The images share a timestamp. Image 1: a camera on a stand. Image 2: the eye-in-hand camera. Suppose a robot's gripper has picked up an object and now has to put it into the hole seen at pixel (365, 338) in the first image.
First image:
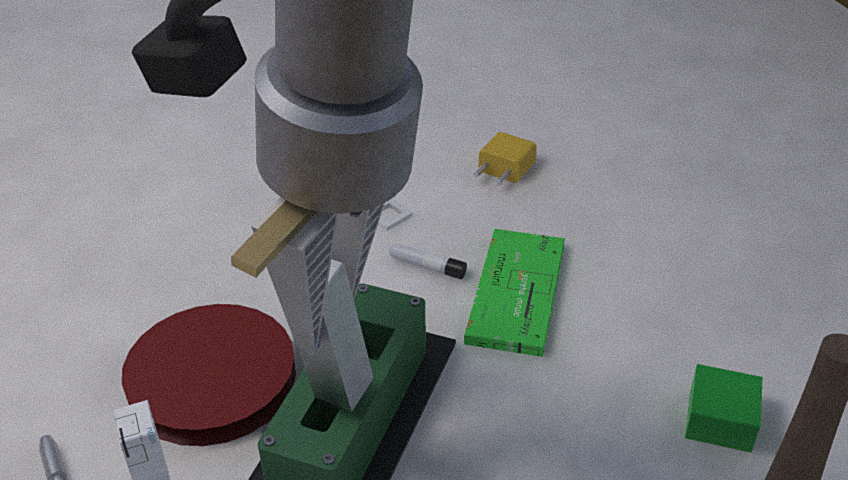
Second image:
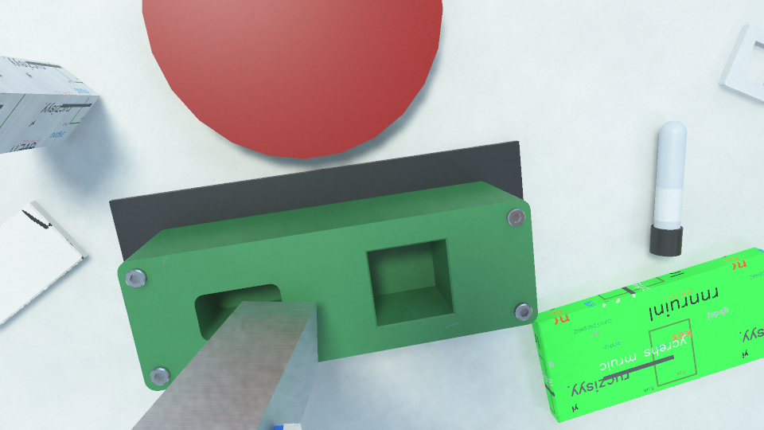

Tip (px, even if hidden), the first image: (344, 387)
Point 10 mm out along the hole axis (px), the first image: (364, 325)
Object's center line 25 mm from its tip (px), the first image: (336, 360)
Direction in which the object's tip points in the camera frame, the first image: [0.11, 0.66, 0.74]
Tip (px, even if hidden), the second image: (281, 335)
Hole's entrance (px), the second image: (411, 283)
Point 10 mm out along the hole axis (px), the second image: (417, 294)
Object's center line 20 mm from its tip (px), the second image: (264, 365)
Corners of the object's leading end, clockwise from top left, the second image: (245, 302), (314, 303), (316, 368), (248, 367)
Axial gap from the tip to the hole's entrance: 7.2 mm
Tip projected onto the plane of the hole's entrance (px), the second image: (282, 326)
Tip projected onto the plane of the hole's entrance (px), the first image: (345, 397)

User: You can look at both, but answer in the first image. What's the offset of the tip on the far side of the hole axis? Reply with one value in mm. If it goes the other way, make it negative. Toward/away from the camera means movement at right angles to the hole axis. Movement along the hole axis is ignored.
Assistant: -42.1

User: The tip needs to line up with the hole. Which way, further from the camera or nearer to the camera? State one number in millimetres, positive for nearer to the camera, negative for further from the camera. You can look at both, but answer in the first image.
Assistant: -42.1

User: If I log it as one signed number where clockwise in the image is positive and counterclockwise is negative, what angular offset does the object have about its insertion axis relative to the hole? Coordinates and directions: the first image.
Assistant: 7.5°

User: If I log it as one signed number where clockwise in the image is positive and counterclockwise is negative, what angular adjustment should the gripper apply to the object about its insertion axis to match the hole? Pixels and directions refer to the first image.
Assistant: -7.5°

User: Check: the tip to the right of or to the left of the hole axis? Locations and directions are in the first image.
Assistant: Left

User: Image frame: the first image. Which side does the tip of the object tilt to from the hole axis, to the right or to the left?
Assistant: Right

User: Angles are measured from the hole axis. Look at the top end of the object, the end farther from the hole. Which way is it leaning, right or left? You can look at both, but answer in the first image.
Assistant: Left

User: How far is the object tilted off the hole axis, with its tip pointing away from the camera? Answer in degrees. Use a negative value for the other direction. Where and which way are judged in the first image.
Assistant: 7.3

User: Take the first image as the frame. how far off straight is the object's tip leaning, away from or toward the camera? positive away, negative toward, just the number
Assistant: +7.3°

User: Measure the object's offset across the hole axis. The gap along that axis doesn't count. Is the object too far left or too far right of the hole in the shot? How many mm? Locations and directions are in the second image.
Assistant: Left, 43.7 mm

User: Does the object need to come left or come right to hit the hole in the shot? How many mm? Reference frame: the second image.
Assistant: Right, 43.7 mm
